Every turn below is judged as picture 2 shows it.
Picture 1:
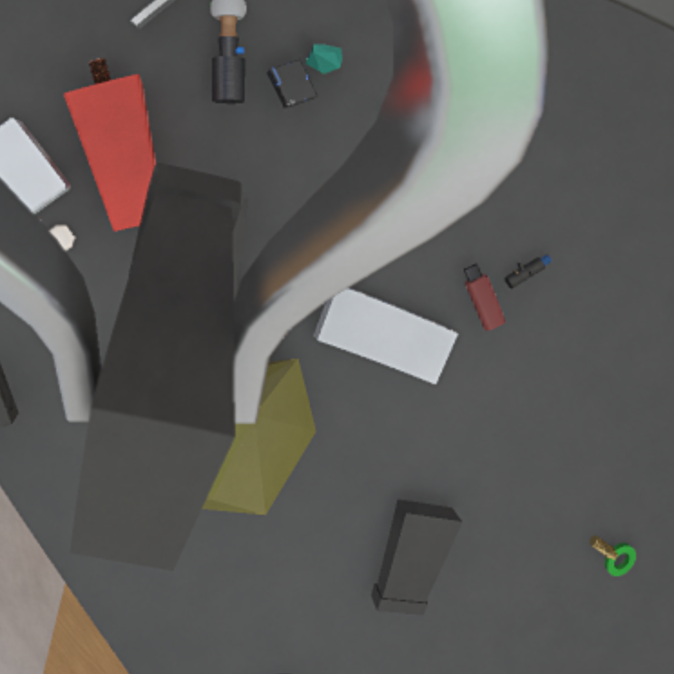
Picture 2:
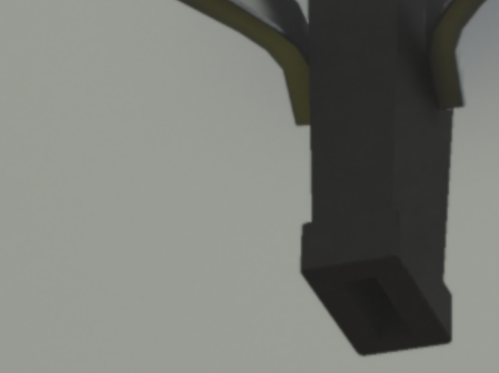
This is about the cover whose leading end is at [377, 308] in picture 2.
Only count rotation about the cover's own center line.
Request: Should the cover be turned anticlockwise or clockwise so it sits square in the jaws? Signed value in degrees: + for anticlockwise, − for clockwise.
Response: -11

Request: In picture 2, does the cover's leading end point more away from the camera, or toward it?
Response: toward
